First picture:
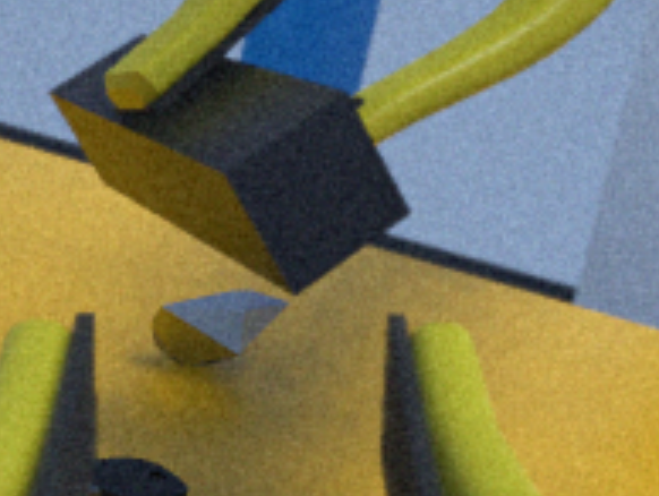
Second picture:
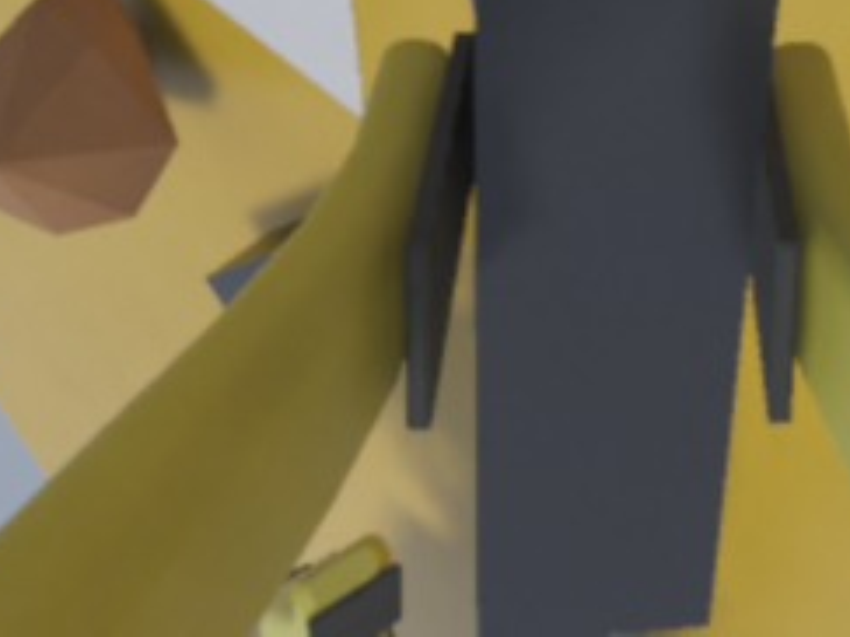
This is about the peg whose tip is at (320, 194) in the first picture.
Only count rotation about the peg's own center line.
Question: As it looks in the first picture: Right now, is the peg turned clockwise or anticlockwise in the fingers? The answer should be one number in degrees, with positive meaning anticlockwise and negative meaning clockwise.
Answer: -5
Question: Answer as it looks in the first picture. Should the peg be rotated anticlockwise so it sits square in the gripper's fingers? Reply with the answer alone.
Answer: yes
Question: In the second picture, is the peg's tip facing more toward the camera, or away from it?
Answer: away
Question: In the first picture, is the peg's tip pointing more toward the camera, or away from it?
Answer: toward
